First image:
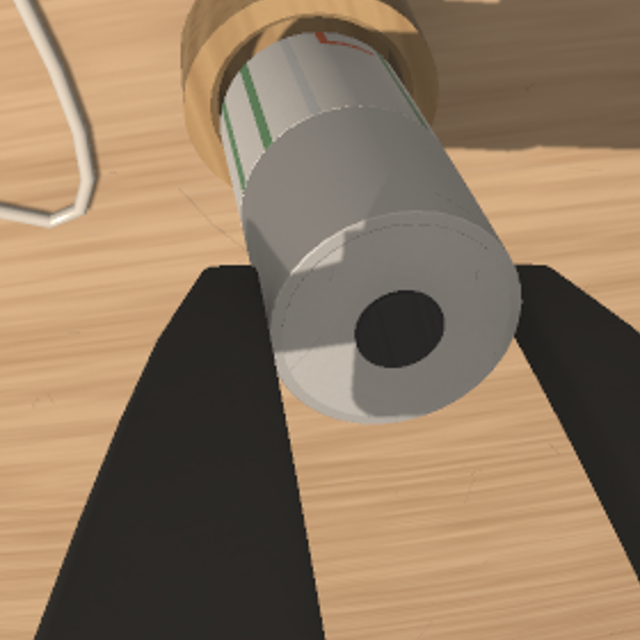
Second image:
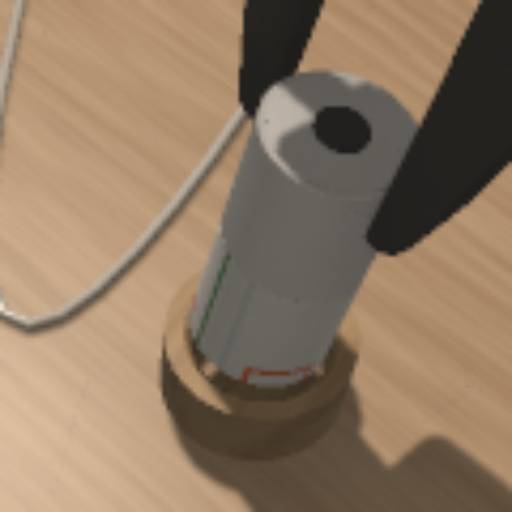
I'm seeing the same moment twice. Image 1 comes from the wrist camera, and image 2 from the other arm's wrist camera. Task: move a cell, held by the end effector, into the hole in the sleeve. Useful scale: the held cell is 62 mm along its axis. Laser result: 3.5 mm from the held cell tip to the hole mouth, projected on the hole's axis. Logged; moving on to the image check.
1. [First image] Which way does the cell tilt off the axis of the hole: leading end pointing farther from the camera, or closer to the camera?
farther

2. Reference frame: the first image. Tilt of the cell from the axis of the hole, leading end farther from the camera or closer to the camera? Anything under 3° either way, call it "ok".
farther

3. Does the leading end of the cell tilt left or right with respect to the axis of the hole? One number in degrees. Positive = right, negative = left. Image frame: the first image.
-4.4

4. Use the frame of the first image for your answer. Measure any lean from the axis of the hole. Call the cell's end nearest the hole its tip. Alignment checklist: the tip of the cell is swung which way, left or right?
left

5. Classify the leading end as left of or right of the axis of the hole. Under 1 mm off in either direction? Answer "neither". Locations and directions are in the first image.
neither

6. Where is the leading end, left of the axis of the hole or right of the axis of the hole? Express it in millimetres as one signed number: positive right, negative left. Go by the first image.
-0.5
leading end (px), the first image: [314, 119]
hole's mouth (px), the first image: [312, 103]
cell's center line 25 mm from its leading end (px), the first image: [342, 188]
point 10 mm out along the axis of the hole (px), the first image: [320, 135]
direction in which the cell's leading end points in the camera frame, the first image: [-0.04, -0.56, 0.83]
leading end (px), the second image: [259, 328]
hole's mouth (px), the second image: [261, 334]
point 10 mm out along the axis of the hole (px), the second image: [267, 309]
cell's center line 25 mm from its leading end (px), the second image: [289, 256]
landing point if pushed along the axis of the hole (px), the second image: [257, 336]
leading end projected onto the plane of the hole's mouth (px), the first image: [311, 109]

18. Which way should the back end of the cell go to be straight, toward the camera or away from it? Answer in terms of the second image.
Toward the camera, by 4.8°.

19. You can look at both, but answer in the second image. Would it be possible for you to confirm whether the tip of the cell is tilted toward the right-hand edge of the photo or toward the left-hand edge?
It is tilted toward the left-hand edge.

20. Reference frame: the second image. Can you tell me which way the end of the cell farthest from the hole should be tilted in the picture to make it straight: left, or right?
Left

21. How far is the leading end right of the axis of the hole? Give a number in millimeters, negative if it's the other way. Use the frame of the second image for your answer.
-0.9

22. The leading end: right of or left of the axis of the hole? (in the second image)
left
